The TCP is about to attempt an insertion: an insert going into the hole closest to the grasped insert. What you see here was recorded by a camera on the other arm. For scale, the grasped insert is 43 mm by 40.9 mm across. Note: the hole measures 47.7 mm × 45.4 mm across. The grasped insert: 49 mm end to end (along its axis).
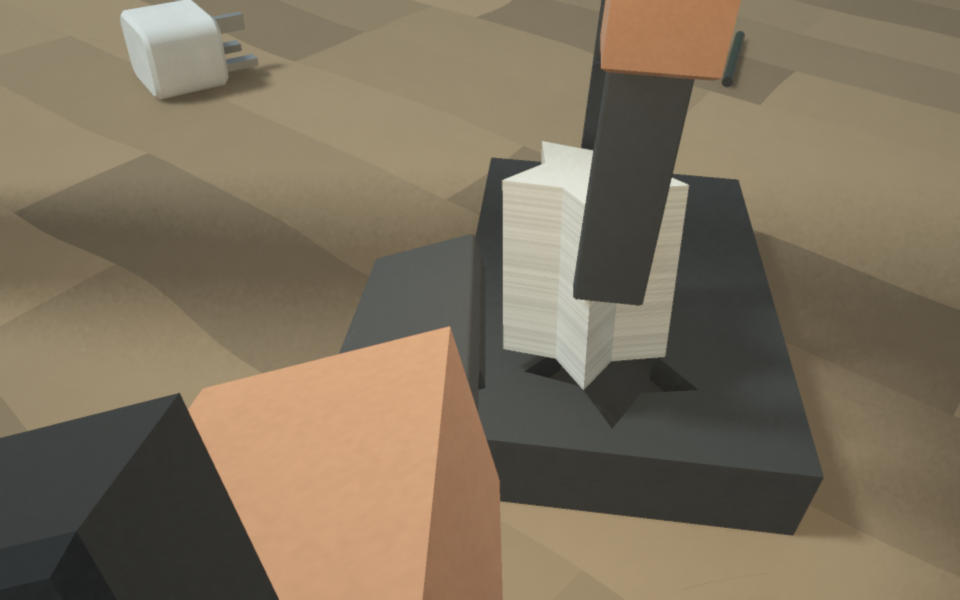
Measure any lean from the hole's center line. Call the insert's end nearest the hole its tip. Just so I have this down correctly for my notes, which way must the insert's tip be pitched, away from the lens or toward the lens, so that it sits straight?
Away
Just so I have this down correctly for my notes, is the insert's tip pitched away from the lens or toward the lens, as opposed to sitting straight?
Toward
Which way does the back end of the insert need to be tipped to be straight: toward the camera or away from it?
The back end needs to be tipped toward the camera.
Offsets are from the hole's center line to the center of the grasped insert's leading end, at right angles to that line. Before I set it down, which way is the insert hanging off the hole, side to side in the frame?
Left
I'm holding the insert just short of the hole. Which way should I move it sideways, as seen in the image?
Right.
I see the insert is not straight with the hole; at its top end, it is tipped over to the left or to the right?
It is tipped to the left.
